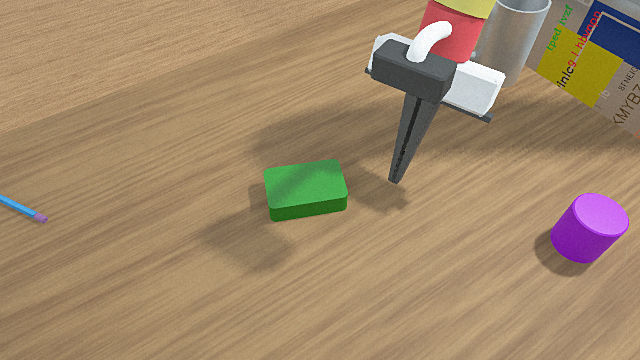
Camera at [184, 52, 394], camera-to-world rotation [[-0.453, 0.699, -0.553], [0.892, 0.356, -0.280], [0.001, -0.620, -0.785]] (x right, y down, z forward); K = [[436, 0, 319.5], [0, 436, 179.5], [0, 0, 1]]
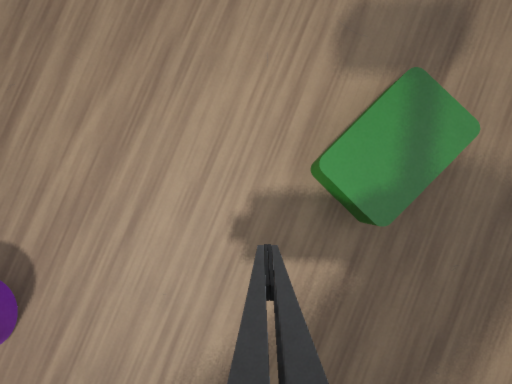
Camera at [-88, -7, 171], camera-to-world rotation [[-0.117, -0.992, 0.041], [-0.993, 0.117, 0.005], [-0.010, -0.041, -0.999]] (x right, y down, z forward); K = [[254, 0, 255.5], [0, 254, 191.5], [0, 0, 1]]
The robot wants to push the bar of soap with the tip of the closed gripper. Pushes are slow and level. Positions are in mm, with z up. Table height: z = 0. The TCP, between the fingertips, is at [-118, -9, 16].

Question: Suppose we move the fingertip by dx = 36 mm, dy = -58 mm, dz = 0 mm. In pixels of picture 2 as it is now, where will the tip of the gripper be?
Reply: [355, 180]

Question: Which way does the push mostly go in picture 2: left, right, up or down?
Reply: right

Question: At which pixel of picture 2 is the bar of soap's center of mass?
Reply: [388, 150]

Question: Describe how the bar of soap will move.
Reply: It slides along with almost no turn.

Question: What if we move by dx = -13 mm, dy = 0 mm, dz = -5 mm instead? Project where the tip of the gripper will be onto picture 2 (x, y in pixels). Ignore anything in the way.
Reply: [269, 270]

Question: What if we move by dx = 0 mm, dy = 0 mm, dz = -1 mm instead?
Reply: [266, 250]

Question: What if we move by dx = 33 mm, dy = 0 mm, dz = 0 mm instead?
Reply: [260, 196]
